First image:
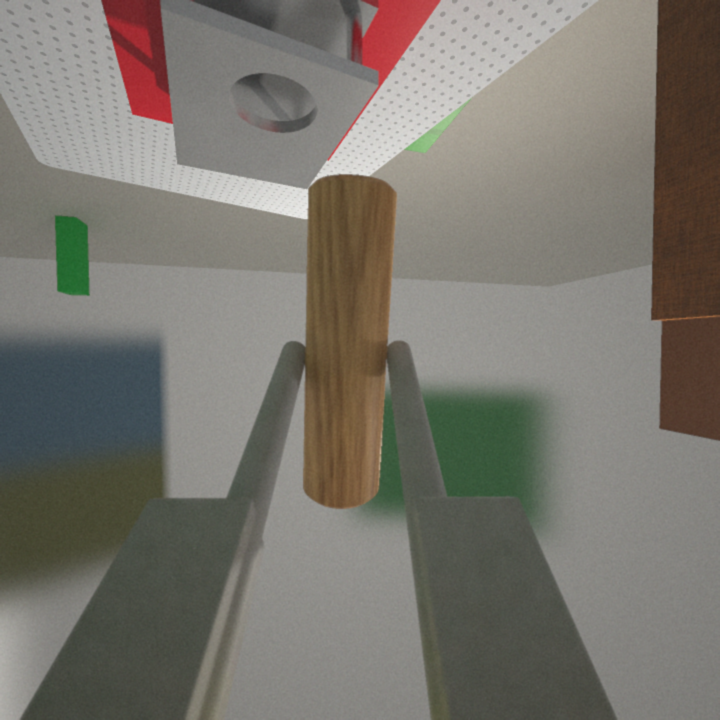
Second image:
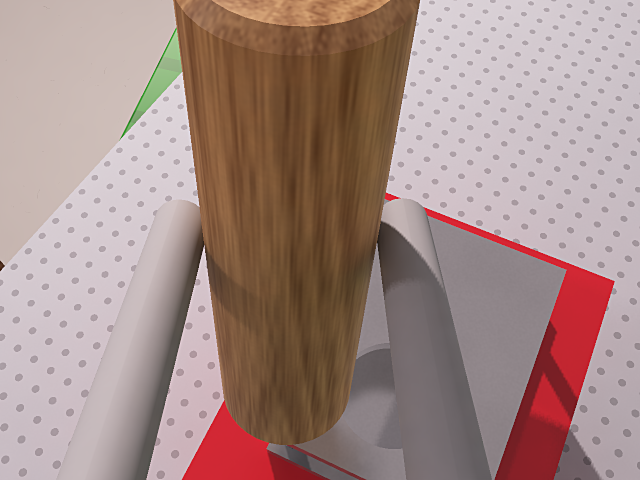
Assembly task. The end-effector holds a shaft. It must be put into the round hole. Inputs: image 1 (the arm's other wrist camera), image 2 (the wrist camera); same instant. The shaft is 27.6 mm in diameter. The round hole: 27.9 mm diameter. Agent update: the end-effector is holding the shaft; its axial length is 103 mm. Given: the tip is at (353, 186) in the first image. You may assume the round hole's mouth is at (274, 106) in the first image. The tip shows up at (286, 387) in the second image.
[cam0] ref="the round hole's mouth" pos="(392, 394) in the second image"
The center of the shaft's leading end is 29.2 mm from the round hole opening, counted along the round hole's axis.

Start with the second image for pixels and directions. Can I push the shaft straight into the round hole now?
No. Tilt the shaft's rear end 2° to the left and 10° nearer to the camera, pivoting on its tip. Shift the shaft 25 mm to the right and 9 mm further from the camera. Then push it straight in.

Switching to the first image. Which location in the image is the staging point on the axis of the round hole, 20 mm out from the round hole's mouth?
(275, 168)

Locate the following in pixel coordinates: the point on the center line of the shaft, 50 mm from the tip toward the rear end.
(346, 345)

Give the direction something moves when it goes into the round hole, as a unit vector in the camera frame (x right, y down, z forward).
[-0.01, -1.00, -0.03]

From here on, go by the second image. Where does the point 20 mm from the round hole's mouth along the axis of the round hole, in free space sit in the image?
(398, 369)

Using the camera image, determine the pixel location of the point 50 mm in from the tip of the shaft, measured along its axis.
(290, 252)

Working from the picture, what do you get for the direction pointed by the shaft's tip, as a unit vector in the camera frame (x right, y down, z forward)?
[-0.05, 0.61, 0.79]

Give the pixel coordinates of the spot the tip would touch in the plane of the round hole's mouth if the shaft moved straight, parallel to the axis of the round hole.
(291, 421)

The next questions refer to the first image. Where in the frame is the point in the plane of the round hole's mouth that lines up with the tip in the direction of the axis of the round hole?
(352, 90)

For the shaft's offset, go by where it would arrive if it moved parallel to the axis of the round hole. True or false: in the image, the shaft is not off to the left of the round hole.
True

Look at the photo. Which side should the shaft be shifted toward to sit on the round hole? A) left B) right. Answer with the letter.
A

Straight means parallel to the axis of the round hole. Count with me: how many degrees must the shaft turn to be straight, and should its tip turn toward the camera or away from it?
10 degrees, away from the camera.

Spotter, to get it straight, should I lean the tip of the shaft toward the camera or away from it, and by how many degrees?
Away from the camera, 10°
